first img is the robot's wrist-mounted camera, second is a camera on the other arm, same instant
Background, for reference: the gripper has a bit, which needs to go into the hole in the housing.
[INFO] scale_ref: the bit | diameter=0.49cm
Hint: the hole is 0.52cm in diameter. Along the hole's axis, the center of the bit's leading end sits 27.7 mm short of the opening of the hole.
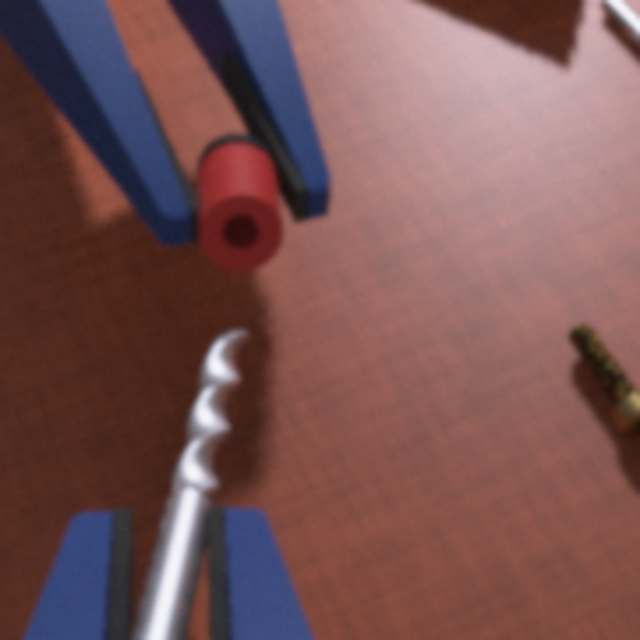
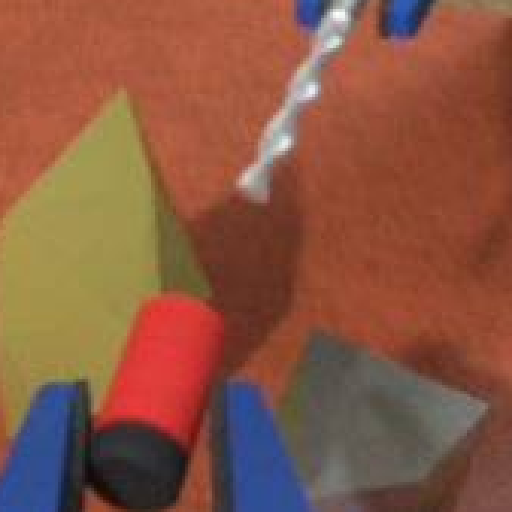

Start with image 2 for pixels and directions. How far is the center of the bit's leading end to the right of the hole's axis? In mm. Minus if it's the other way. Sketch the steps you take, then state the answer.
Leading end at [250, 193], hole at [181, 328]
Gap along the axis ≈ 27.7 mm
Pushed straight in, it lands at [203, 342]
Its miss has a component of 24.8 px right
Scale that way ≈ 8.07 px/mm
Offset = 24.8 / 8.07 = 3.1 mm
So: 3.1
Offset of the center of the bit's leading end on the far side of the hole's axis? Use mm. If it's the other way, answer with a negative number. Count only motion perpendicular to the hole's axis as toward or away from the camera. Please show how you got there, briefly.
Image 2: leading end at [250, 193], hole at [181, 328]
Image 1: leading end at [229, 341], hole at [241, 233]
Let g be the gap along the axis, d the offset away from image 2's camera, and s the offset to the right in image 2
s ≈ 3.1 mm
In image 2 it looks 20.5 mm out along the axis: 0.76 g - 0.65 d + 0.01 s = 20.5
In image 1 it looks 13.2 mm out along the axis: 0.42 g + 0.89 d + 0.18 s = 13.2
Solving: g = 27.8 mm, d = 1.1 mm
So: 1.1
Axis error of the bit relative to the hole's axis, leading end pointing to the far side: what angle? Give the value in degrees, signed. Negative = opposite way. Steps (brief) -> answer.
Leading end at [250, 193]
30 mm back along its center line: [318, 61]
If it were straight, that would be at [292, 64]
The difference has a component of 11.9 px to the near side
At about 5.07 px/mm, that's 11.9 / 5.07 = 2.3 mm
Its back end leans asin(2.3 / 30) = 4° that way, so its leading end points to the far side
So: 4
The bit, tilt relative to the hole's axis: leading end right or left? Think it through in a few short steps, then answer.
Leading end at [250, 193]
30 mm back along its center line: [318, 61]
If it were straight, that would be at [292, 64]
The difference has a component of 23.7 px right
At about 6.54 px/mm, that's 23.7 / 6.54 = 3.6 mm
Its back end leans asin(3.6 / 30) = 7° that way, so its leading end points left
So: left
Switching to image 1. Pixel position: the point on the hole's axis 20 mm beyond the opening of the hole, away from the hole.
[248, 299]
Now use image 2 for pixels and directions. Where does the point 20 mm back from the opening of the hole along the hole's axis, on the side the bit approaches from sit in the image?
[218, 219]
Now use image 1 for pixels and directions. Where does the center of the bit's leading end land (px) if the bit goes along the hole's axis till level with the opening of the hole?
[222, 245]
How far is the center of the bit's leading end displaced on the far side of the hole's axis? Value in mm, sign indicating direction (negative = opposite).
1.7
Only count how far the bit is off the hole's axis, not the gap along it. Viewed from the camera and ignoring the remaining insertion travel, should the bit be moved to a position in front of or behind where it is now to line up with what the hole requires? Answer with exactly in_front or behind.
in_front
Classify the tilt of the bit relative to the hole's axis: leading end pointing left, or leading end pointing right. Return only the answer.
right
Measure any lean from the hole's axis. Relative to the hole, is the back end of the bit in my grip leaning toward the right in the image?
No
